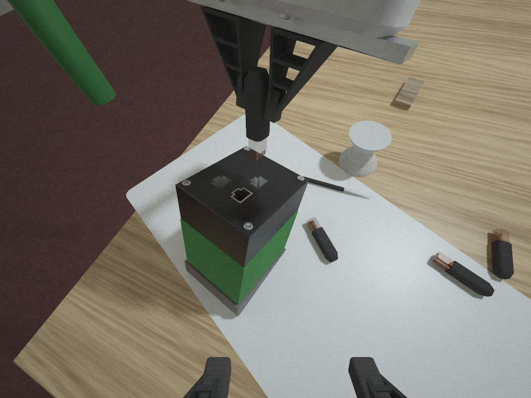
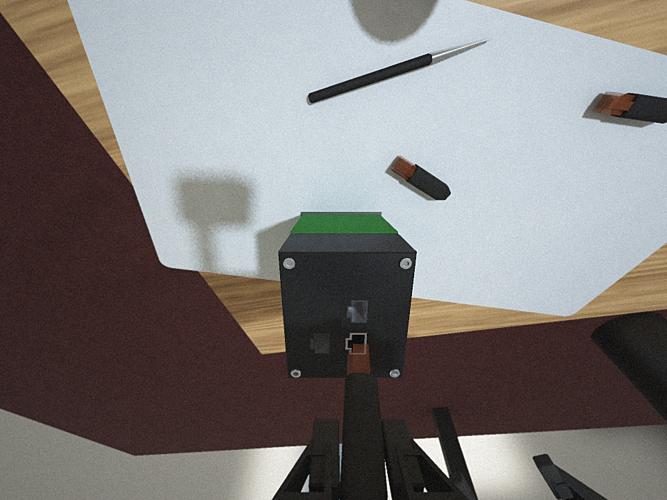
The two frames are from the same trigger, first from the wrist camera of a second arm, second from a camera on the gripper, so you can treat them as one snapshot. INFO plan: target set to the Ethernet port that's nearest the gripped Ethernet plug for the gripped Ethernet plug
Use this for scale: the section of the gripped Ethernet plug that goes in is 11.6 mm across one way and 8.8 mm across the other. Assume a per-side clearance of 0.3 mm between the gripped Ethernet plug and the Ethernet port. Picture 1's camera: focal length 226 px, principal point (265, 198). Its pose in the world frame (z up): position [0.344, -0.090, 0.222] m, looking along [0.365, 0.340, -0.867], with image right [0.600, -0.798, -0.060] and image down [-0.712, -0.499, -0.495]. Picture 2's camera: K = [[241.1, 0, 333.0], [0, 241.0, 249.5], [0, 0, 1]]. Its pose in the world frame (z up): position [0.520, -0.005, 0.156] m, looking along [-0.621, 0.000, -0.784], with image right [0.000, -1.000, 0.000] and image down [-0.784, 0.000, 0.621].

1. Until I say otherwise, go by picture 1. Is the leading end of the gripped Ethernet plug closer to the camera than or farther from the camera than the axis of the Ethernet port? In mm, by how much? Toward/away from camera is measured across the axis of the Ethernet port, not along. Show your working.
Picture 1: tip at (257, 155), Ethernet port at (259, 182)
Picture 2: tip at (360, 353), Ethernet port at (359, 311)
Let g be the gap along the axis, d the offset away from picture 1's camera, and s the offset to the right in picture 1
s ≈ -4.1 mm
In picture 1 it looks 18.1 mm out along the axis: 0.77 g + 0.64 d + 0.01 s = 18.1
In picture 2 it looks 17.6 mm out along the axis: 0.55 g - 0.78 d - 0.3 s = 17.6
Solving: g = 25.9 mm, d = -2.8 mm
So: Closer, 2.8 mm
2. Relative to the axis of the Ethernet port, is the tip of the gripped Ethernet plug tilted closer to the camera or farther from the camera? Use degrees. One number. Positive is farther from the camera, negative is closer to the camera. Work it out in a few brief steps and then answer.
Tip at (257, 155)
50 mm back along its center line: (258, 77)
If it were straight, that would be at (269, 77)
The difference has a component of 0.9 px closer to the camera
At about 0.57 px/mm, that's 0.9 / 0.57 = 1.6 mm
Its tail end leans asin(1.6 / 50) = 2° that way, so its tip points farther from the camera
So: 2
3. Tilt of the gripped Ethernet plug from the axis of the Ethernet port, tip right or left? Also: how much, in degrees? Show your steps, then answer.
Tip at (257, 155)
50 mm back along its center line: (258, 77)
If it were straight, that would be at (269, 77)
The difference has a component of 11.3 px left
At about 1.86 px/mm, that's 11.3 / 1.86 = 6.1 mm
Its tail end leans asin(6.1 / 50) = 7° that way, so its tip points right
So: Right, 7°
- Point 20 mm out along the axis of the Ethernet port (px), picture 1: (262, 161)
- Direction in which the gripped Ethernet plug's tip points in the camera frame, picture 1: [-0.03, 0.70, 0.71]
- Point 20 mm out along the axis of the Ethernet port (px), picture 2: (363, 336)
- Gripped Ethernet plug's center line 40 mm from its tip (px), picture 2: (362, 464)
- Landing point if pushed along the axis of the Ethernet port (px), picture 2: (355, 319)
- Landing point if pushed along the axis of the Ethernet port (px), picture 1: (253, 183)
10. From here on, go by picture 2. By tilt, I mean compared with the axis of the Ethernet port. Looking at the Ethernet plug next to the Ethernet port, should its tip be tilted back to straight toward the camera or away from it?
Its tip should be tilted back away from the camera.
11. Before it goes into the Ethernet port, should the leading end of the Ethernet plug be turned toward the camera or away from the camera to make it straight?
away
